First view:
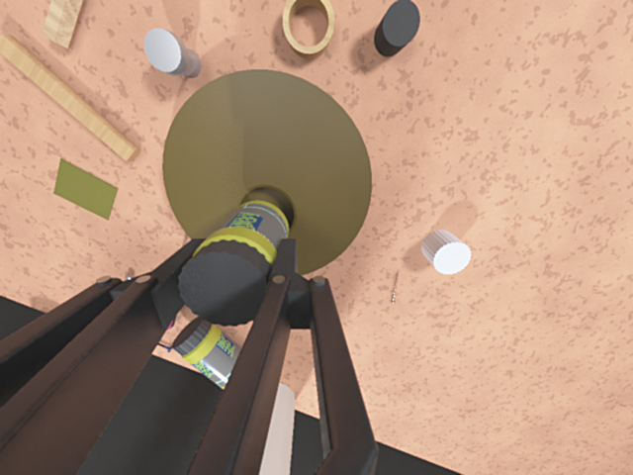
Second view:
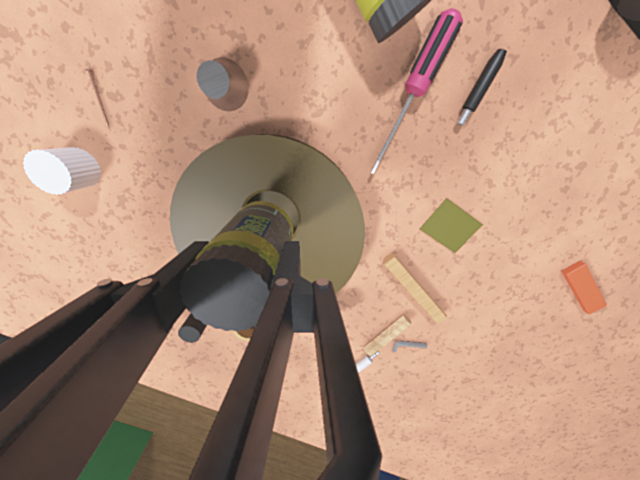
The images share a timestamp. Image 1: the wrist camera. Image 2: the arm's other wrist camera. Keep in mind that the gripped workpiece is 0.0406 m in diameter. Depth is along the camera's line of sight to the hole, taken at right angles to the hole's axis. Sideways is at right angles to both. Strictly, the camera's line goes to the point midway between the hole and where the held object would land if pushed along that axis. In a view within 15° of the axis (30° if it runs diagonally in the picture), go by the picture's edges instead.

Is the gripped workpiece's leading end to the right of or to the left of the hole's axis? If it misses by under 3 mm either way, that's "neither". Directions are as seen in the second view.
neither
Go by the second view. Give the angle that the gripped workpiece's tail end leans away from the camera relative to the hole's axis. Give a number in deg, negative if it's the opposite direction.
1
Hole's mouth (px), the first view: [266, 214]
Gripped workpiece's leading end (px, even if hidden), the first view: [260, 227]
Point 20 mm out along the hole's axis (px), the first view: [261, 223]
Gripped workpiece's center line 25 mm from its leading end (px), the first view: [252, 242]
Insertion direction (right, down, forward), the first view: [0.00, -0.42, 0.91]
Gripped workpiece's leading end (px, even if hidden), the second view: [264, 228]
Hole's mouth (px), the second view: [270, 218]
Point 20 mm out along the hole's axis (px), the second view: [265, 228]
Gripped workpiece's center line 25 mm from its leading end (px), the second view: [255, 244]
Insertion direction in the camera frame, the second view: [0.00, -0.42, 0.91]
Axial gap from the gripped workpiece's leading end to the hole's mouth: 24.0 mm
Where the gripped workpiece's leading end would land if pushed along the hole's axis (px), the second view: [270, 217]
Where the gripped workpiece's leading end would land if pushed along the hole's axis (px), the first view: [266, 216]
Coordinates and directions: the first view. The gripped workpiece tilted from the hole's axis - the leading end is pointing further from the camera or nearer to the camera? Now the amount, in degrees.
Further, 1°
